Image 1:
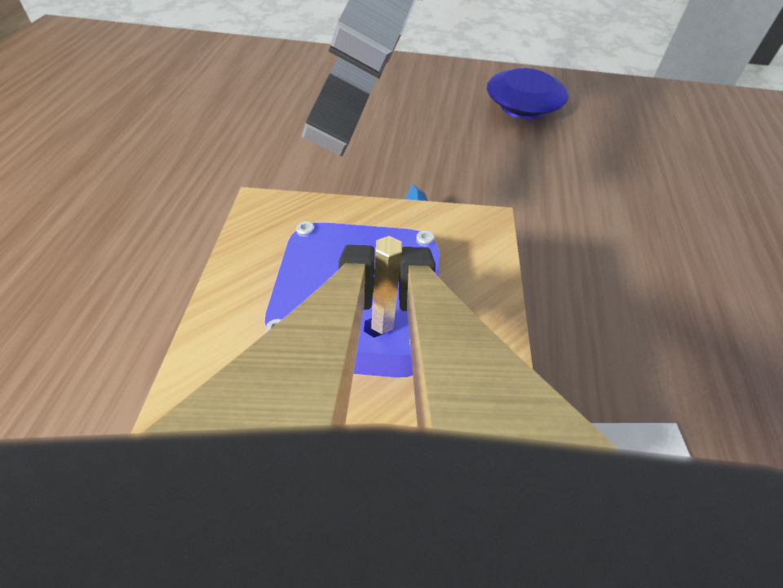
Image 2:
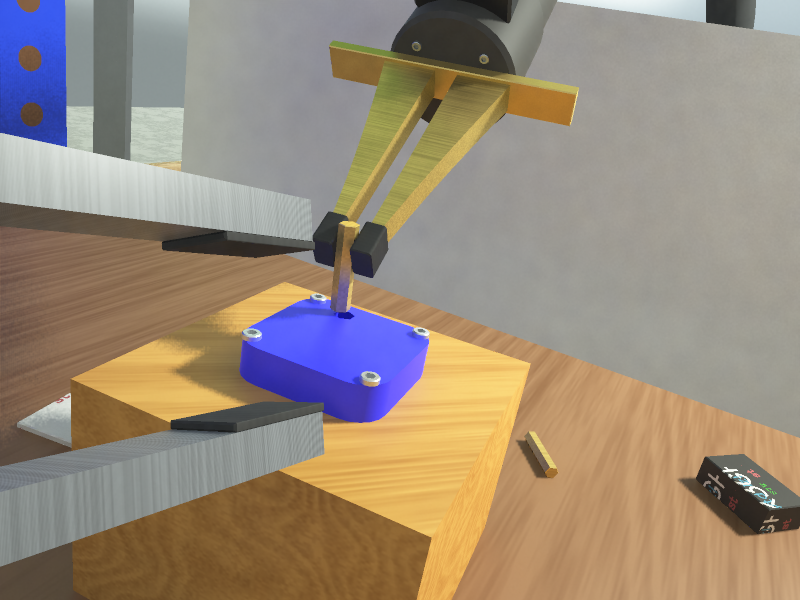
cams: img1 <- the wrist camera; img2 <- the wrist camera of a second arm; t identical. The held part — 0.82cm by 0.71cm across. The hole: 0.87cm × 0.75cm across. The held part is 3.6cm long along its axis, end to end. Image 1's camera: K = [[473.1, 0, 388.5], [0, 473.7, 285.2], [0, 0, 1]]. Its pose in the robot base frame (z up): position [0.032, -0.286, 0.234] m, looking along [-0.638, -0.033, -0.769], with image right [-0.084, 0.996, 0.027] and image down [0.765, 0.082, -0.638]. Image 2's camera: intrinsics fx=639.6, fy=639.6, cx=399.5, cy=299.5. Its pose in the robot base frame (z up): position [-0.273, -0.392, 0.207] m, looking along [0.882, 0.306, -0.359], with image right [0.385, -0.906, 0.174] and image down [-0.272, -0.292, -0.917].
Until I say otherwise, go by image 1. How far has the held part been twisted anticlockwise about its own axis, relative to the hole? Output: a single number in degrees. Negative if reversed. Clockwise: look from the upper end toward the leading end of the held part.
3

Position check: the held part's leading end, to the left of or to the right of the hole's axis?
right

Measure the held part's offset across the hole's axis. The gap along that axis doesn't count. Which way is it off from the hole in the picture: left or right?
Right

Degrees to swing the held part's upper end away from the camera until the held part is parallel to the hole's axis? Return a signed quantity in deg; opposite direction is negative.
-1

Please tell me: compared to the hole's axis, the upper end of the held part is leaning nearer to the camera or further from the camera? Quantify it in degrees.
further, 1°

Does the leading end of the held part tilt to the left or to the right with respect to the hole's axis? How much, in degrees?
left, 2°

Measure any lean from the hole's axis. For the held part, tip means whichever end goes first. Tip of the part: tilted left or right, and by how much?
Left by 2°

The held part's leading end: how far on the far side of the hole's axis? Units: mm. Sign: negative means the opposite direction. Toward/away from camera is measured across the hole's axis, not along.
-0.2

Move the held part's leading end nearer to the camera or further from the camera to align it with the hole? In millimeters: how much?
further, 0.2 mm
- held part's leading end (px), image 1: [382, 324]
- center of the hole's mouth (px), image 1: [375, 326]
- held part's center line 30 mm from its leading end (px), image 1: [387, 260]
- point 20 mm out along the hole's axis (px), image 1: [375, 288]
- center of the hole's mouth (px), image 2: [344, 315]
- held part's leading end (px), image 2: [340, 309]
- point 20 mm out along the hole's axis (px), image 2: [351, 268]
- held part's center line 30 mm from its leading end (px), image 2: [347, 238]
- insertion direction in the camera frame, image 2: [-0.17, 0.92, 0.36]
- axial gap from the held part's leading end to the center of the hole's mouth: 1.8 mm
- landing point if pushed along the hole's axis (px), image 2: [339, 313]
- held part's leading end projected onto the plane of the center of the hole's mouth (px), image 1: [382, 327]

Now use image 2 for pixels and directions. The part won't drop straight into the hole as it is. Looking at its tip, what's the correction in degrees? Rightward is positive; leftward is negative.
-2°
